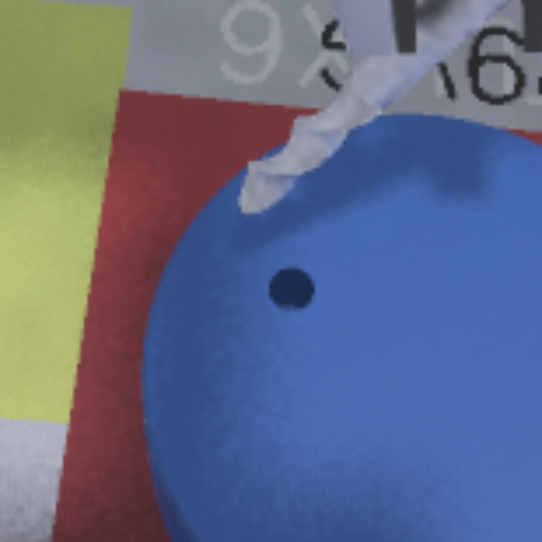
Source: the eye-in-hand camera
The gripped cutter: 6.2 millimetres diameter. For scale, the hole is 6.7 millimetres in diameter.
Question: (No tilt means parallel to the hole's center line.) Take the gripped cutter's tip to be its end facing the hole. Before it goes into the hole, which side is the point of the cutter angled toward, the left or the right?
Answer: It's angled toward the left.
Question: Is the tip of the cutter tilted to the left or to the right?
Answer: The tip is tilted to the left.
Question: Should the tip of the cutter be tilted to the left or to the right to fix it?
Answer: The tip should be tilted to the right.
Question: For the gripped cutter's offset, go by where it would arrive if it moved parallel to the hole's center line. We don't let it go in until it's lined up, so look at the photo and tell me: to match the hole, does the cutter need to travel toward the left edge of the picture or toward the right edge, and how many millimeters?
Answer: Toward the right edge, 6.6 mm
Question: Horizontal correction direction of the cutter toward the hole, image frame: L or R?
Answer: R
